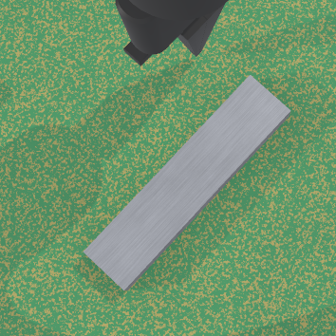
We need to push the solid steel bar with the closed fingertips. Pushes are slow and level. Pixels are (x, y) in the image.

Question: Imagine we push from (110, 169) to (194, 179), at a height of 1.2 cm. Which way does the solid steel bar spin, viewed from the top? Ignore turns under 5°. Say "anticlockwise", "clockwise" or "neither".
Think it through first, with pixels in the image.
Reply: In the image, it goes mostly right.
The center of mass is at (189, 181).
The push's line passes through the center of mass.
Pushing right, through the center of mass, slides it with almost no turn.
Answer: neither
